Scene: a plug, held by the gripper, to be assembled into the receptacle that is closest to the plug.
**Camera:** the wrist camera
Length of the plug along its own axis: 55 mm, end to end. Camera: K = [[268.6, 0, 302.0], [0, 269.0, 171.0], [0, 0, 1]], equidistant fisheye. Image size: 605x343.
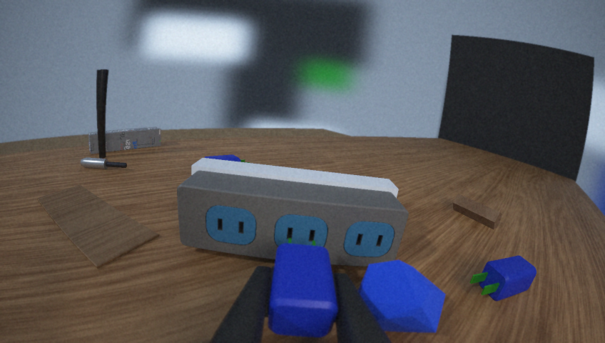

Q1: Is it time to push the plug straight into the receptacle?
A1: Yes. It's lined up and straight, so guide it straight in.
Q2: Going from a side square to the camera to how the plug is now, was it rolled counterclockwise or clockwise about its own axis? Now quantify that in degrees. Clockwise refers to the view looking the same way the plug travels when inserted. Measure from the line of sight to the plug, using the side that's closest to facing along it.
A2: 7 deg clockwise
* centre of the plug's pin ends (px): [301, 243]
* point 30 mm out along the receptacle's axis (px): [300, 265]
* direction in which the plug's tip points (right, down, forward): [-0.01, -0.30, 0.96]
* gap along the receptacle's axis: 10.5 mm
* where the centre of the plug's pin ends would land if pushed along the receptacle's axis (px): [301, 234]
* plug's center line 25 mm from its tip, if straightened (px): [301, 272]
